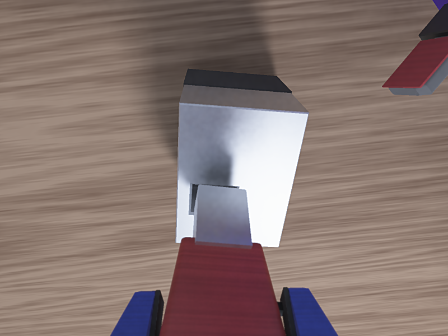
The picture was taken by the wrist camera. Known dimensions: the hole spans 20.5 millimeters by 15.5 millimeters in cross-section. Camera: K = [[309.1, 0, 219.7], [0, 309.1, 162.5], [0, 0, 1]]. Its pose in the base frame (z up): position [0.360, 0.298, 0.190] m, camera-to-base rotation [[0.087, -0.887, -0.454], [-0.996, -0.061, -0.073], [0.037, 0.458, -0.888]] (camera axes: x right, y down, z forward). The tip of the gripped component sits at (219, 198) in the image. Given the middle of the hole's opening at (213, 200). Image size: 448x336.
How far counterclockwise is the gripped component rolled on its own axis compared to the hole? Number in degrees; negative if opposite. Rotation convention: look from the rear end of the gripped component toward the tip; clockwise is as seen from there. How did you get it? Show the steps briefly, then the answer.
Across its tip, its midline runs from (197, 195) to (241, 200)
Matched to the hole, that would run from (197, 197) to (241, 199)
So it's rolled about 4° clockwise
Answer: -4
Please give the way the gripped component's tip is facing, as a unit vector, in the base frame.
[0.26, 0.00, -0.97]
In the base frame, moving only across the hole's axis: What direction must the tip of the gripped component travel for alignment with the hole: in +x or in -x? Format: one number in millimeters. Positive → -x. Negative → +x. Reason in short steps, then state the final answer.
Move right ≈ -2.8 mm, along [0.12, -0.99, 0.00]
Move away from the camera ≈ 7.6 mm, along [-0.99, -0.12, 0.00]
x: -2.8 × 0.12 + 7.6 × -0.99 = -7.9 mm
Answer: +7.9
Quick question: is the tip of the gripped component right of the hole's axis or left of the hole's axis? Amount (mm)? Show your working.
Tip at (219, 198), hole at (213, 200)
Gap along the axis ≈ 9.4 mm
Pushed straight in, it lands at (218, 186)
Its miss has a component of 6.1 px right
Scale that way ≈ 2.18 px/mm
Offset = 6.1 / 2.18 = 2.8 mm
Answer: 2.8 mm right
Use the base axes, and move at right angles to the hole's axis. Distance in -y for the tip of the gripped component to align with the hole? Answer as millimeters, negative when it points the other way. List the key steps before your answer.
Move right ≈ -2.8 mm, along [0.12, -0.99, 0.00]
Move away from the camera ≈ 7.6 mm, along [-0.99, -0.12, 0.00]
y: -2.8 × -0.99 + 7.6 × -0.12 = 1.9 mm
Answer: -1.9
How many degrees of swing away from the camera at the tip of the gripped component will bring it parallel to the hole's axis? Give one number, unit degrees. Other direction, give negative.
+15
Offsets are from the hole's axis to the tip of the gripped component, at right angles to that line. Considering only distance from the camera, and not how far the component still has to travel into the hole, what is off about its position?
It is too close to the camera
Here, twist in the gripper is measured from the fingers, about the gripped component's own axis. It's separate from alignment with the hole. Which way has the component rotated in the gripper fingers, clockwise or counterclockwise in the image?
Clockwise
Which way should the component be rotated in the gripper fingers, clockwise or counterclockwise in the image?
Counterclockwise
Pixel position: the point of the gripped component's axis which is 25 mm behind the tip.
(220, 249)
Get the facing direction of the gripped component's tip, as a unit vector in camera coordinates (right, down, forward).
[-0.02, -0.67, 0.74]
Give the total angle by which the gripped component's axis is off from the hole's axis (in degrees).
15
